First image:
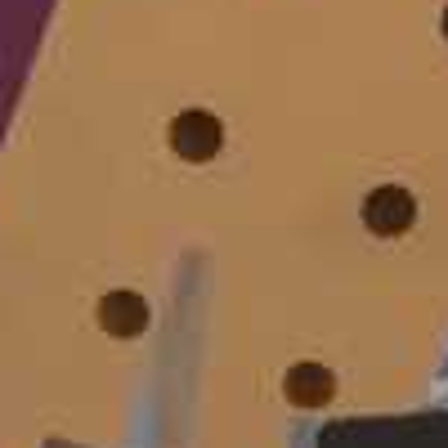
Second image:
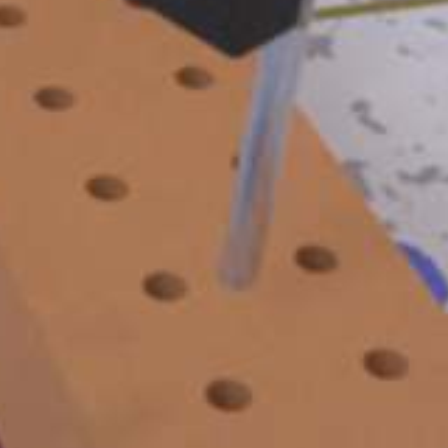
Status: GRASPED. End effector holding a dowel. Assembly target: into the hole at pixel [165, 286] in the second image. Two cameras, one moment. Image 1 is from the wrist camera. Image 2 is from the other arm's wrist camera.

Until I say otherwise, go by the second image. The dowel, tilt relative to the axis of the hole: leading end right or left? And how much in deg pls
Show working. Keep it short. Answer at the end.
Leading end at [237, 277]
20 mm back along its center line: [269, 117]
If it were straight, that would be at [261, 113]
The difference has a component of 8.4 px right
At about 10.65 px/mm, that's 8.4 / 10.65 = 0.8 mm
Its rear end leans asin(0.8 / 20) = 2° that way, so its leading end points left
Final answer: 2 degrees left
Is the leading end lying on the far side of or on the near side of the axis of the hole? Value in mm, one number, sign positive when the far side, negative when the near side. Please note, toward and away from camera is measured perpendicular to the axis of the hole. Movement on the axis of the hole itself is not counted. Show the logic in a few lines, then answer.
The second image: leading end at [237, 277], hole at [165, 286]
The first image: leading end at [194, 269], hole at [195, 135]
Let g be the gap along the axis, d the offset away from the second image's camera, and s the offset to the right in the second image
s ≈ 7.2 mm
In the second image it looks 1.8 mm out along the axis: 0.77 g + 0.64 d - 0.01 s = 1.8
In the first image it looks 10.1 mm out along the axis: 0.25 g - 0.84 d + 0.48 s = 10.1
Solving: g = 7.2 mm, d = -5.8 mm
Final answer: -5.8
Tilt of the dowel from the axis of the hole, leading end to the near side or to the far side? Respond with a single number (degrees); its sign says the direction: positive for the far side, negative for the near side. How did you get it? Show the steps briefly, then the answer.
If it were straight, the dowel would be seen about 51° from end-on
It's seen about 50° from end-on
Its rear end leans 51 - 50 = 1° to the near side, so its leading end points to the far side
Final answer: 1
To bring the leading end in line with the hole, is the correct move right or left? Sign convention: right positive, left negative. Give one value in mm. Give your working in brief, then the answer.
Leading end at [237, 277], hole at [165, 286]
Gap along the axis ≈ 7.1 mm
Pushed straight in, it lands at [229, 331]
Its miss has a component of 70.2 px right
Scale that way ≈ 9.79 px/mm
Offset = 70.2 / 9.79 = 7.2 mm
Final answer: -7.2
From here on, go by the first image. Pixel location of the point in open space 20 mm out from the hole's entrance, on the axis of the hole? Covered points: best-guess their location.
[172, 205]
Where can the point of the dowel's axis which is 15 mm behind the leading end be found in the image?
[178, 349]
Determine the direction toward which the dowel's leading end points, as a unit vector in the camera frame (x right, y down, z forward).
[0.05, -0.10, 0.99]
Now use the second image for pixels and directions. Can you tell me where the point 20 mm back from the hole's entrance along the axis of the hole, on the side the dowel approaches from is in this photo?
[183, 129]
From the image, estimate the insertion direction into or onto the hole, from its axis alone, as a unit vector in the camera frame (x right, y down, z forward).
[-0.10, 0.78, 0.61]
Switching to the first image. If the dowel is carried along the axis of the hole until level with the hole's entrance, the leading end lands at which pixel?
[201, 241]
